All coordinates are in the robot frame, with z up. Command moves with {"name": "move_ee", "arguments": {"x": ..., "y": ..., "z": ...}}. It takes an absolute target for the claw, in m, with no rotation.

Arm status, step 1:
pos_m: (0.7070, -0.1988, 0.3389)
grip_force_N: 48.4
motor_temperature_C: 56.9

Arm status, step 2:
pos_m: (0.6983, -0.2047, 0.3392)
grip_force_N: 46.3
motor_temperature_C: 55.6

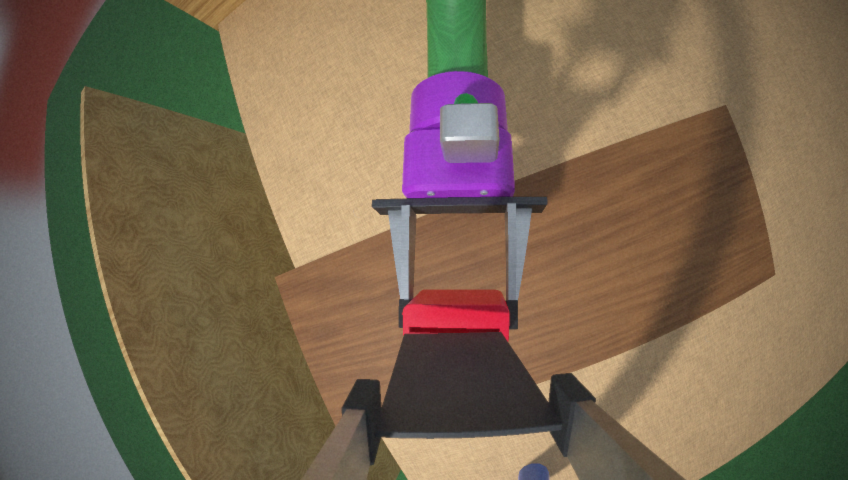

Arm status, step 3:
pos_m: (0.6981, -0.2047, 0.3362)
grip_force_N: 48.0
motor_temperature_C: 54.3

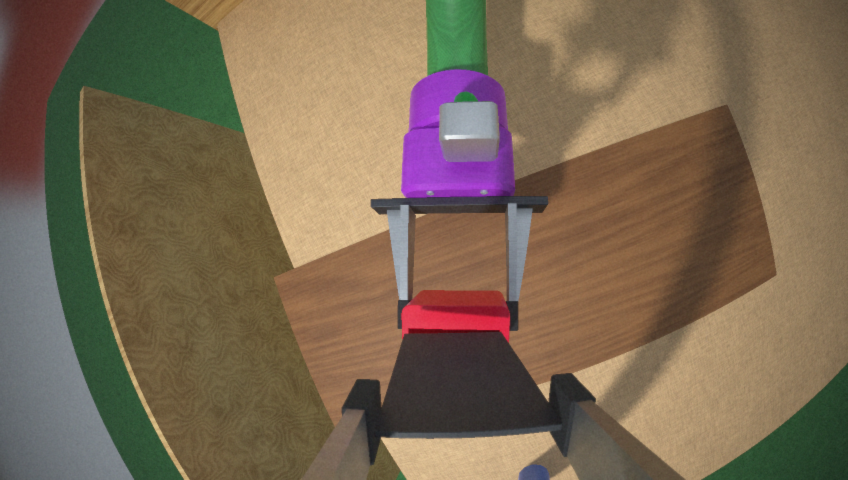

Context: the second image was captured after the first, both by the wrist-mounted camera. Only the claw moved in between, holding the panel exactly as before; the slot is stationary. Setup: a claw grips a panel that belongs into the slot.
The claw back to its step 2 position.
{"name": "move_ee", "arguments": {"x": 0.6983, "y": -0.2047, "z": 0.3392}}

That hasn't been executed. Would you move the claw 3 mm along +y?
{"name": "move_ee", "arguments": {"x": 0.6981, "y": -0.2017, "z": 0.3362}}
